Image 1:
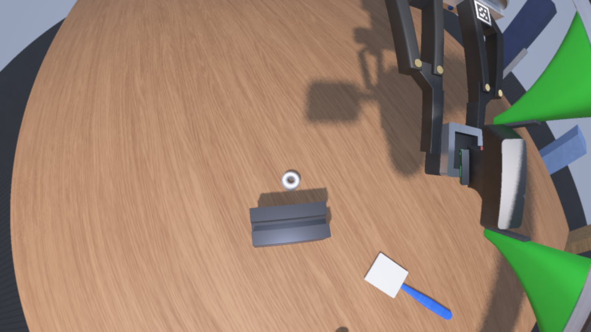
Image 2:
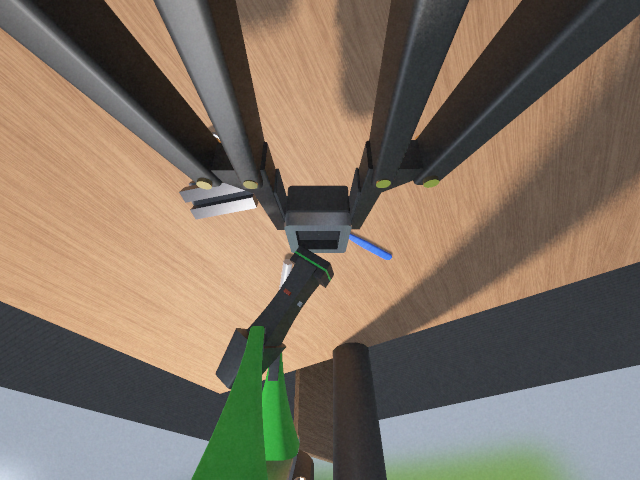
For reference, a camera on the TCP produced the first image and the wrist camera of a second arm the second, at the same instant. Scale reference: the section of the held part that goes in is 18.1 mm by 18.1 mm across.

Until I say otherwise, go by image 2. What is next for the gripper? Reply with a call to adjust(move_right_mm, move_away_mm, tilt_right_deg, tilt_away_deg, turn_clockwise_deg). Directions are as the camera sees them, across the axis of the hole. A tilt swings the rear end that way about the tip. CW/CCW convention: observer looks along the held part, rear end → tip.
adjust(-0.1, -7.7, 34, -9, 8)
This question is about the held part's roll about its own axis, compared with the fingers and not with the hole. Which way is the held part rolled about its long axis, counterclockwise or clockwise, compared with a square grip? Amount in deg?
6.1° counterclockwise
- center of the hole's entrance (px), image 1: (466, 151)
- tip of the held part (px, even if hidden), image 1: (474, 165)
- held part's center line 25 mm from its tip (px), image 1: (485, 170)
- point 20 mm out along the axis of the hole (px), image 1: (492, 150)
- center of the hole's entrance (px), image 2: (318, 241)
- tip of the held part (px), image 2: (318, 259)
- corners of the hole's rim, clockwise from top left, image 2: (295, 230), (340, 230), (337, 249), (299, 249)
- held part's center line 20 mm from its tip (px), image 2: (295, 293)
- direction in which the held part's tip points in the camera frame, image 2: [0.56, -0.78, 0.29]
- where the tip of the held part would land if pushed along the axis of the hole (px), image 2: (318, 247)
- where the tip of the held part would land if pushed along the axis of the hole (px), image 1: (466, 165)
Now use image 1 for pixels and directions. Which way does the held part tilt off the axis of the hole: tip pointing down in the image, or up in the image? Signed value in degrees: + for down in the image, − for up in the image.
-3.8
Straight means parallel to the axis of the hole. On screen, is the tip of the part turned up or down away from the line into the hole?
up
